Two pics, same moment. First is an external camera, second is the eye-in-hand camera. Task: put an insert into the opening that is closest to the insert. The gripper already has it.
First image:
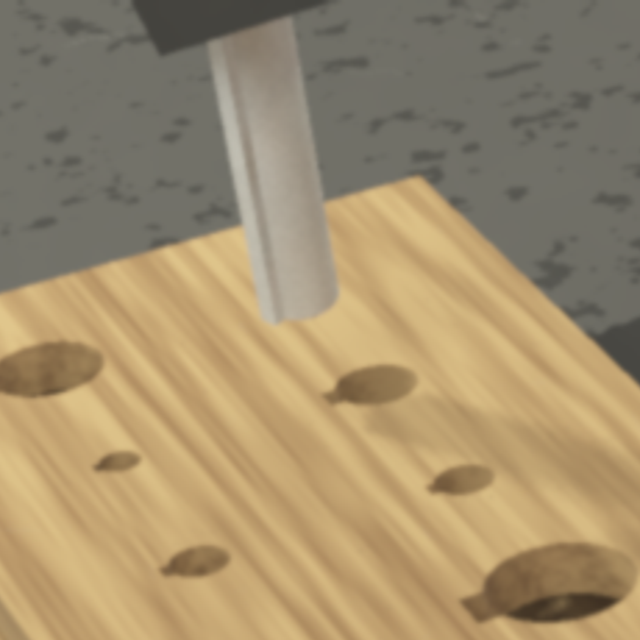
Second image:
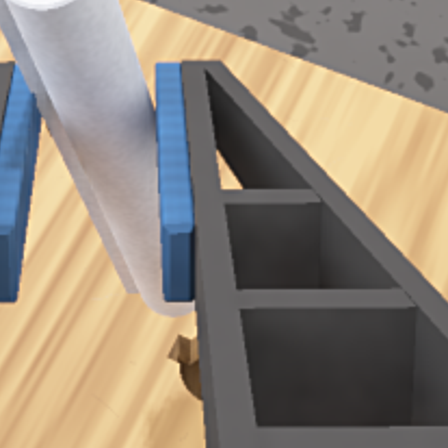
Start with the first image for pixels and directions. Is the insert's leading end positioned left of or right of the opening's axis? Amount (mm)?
left, 7 mm
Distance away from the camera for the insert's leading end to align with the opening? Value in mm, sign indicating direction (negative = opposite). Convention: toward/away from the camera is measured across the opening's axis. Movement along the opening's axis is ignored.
1
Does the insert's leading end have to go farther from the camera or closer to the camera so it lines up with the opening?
farther
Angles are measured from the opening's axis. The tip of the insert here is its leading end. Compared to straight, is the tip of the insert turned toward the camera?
No
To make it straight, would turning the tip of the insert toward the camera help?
Yes
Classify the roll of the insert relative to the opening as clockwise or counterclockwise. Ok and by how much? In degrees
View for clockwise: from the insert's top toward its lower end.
counterclockwise, 27°
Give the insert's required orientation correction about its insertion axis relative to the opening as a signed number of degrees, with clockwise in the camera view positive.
27°
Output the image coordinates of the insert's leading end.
[301, 296]
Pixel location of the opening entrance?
[376, 384]
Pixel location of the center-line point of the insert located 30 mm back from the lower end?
[261, 80]
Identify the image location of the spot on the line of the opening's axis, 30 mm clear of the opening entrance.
[336, 143]
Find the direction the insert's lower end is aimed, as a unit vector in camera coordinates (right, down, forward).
[0.04, 0.65, 0.76]
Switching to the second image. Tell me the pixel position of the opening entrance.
[219, 367]
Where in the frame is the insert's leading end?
[174, 281]
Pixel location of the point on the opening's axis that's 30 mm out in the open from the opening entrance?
[228, 227]
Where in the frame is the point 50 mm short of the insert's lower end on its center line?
[90, 69]
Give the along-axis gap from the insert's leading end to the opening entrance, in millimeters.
13 mm
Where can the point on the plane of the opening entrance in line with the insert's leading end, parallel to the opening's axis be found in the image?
[173, 336]
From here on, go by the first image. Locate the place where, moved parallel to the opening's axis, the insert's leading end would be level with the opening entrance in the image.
[319, 397]
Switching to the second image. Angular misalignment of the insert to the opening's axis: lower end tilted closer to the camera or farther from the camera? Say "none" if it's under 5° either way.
farther
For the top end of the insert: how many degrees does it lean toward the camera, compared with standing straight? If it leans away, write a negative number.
+10°
